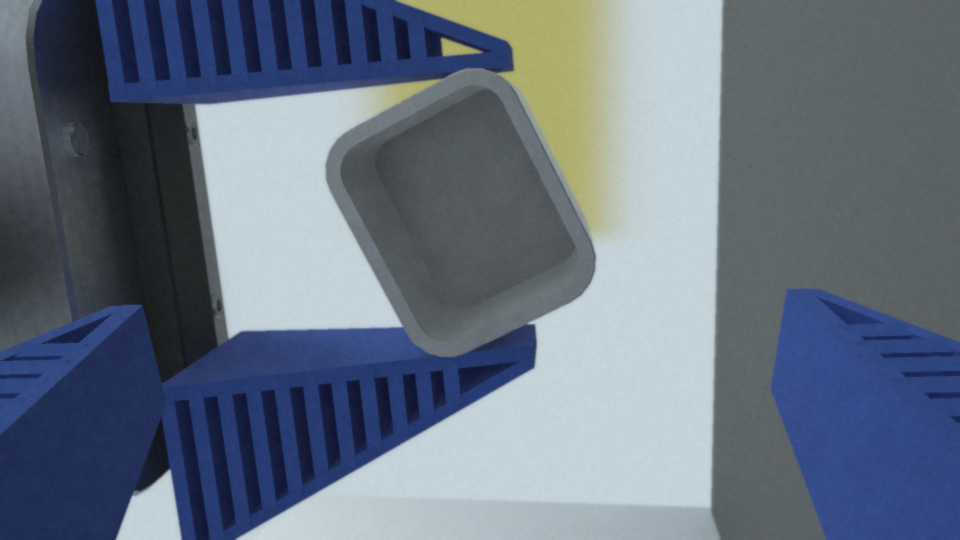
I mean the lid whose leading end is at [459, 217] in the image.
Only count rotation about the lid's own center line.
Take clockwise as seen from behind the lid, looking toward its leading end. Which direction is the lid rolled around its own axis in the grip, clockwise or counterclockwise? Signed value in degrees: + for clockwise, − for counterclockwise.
+22.3
